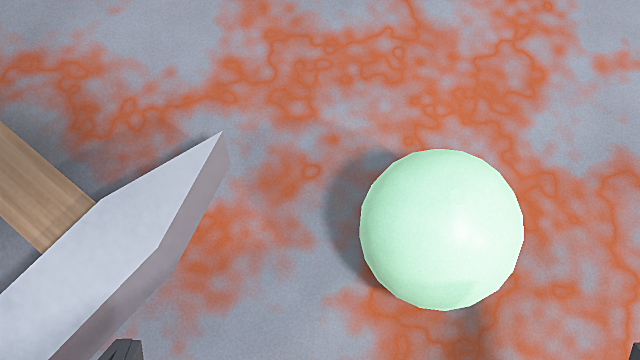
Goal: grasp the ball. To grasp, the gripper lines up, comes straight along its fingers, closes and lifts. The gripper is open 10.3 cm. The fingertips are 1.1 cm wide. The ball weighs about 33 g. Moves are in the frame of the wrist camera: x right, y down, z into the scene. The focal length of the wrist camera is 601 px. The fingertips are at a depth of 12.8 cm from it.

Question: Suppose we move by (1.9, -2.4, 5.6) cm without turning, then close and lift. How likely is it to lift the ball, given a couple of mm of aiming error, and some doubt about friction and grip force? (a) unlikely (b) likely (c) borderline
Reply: b

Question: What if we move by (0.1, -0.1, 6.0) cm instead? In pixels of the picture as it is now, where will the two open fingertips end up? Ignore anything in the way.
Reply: (205, 298) and (534, 300)

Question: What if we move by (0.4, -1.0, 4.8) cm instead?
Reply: (208, 273) and (558, 276)
